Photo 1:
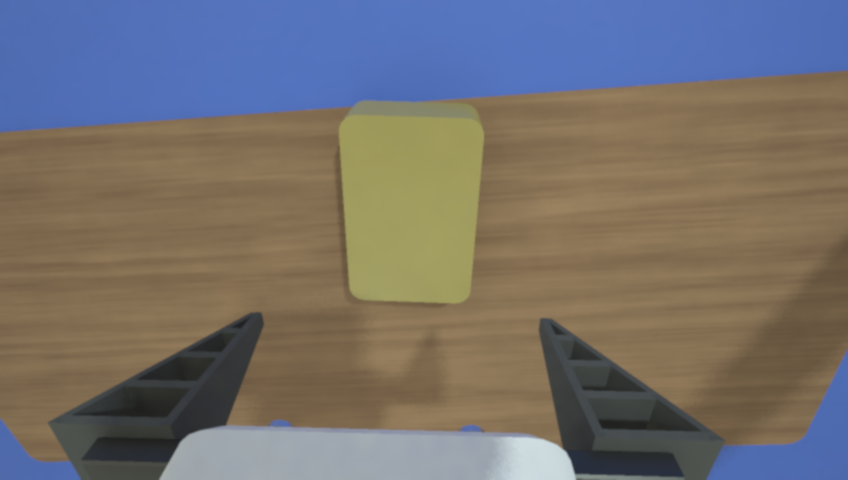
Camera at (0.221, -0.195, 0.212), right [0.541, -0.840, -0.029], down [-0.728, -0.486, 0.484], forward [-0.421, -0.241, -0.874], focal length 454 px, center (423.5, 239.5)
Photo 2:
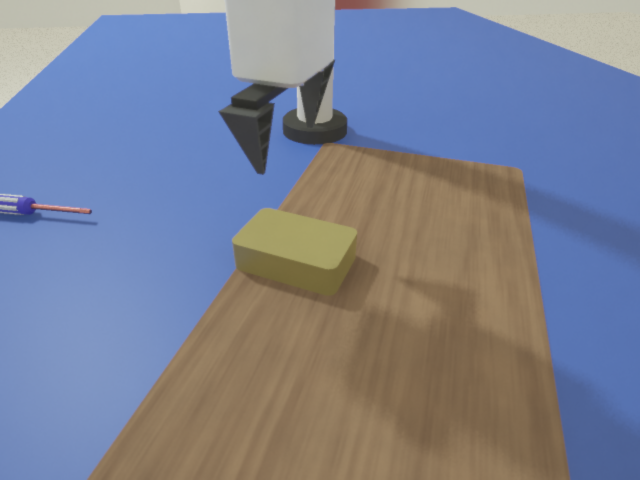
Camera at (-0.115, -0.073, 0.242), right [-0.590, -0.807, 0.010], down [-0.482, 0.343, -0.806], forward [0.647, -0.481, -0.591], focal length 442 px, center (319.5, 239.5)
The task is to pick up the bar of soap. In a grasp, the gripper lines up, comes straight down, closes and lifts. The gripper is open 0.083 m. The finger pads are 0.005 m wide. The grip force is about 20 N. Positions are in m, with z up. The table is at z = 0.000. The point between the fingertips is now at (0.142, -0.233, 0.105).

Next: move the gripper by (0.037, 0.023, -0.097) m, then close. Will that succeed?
No.

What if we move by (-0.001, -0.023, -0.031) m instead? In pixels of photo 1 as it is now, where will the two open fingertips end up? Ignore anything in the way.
(347, 295) and (570, 300)

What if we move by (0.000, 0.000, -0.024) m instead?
(286, 273) and (525, 278)

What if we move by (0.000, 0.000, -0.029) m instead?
(290, 267) and (523, 271)

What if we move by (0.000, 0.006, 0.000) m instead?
(243, 309) and (522, 314)

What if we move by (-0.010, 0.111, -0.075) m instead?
(58, 91) and (265, 93)

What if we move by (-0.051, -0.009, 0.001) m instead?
(229, 426) and (465, 432)

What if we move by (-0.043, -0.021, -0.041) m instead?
(301, 344) and (493, 348)

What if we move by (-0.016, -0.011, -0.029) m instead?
(300, 310) and (520, 315)
